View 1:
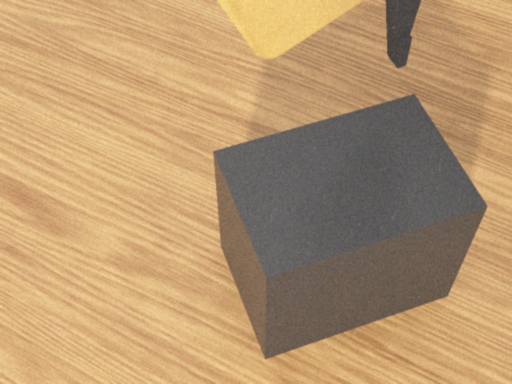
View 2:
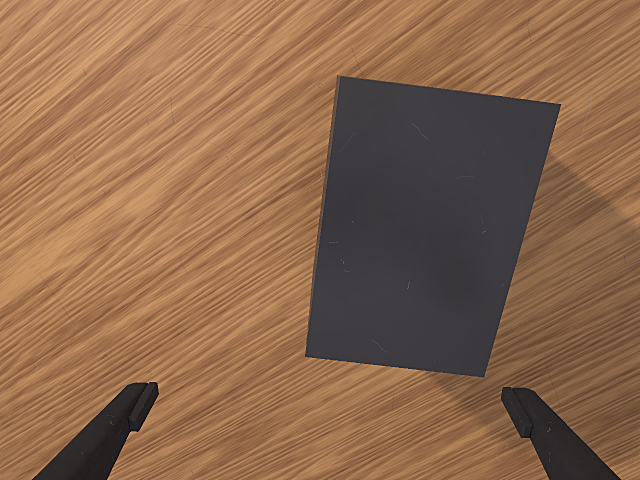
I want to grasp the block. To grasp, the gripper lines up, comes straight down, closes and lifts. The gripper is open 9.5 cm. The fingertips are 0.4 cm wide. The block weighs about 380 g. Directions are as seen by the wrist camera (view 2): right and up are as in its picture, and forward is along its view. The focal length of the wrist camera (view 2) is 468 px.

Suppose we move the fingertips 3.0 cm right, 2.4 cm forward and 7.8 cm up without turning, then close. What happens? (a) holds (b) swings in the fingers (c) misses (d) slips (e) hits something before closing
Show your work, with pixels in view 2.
Open fingertips: (273, 129) and (564, 130)
Their height above the table: 5.4 cm
Way in: clear.
The fingers overlap it by 2.1 cm from their tips.
Width at the pads: 6.1 cm
Once gripped, the pads press on it about 5° from head-on.
Weight: about 380 g
Center of mass: (402, 209), 3.2 cm horizontally from the middle of where it's gripped
The pads can hold that.
Answer: a

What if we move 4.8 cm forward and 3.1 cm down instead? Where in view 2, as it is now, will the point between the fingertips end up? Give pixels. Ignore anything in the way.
(326, 430)

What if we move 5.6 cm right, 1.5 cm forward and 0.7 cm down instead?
(510, 398)

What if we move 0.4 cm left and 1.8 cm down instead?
(315, 456)

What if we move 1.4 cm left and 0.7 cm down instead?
(278, 413)
